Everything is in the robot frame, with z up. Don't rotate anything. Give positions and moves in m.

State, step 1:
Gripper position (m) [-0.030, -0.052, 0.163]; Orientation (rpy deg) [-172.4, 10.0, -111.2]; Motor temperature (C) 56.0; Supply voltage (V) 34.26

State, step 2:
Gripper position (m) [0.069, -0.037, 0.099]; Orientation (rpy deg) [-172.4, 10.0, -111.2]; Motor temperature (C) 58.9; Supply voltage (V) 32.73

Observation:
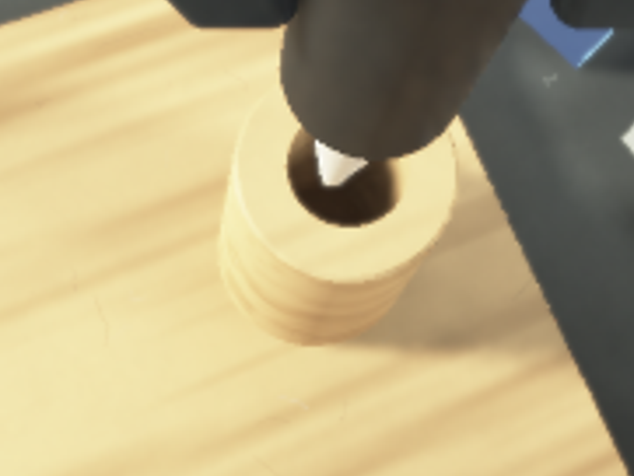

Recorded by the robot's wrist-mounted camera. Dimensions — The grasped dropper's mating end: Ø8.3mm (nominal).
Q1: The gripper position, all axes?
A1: [0.069, -0.037, 0.099]

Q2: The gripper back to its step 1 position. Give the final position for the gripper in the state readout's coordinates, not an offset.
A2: [-0.030, -0.052, 0.163]
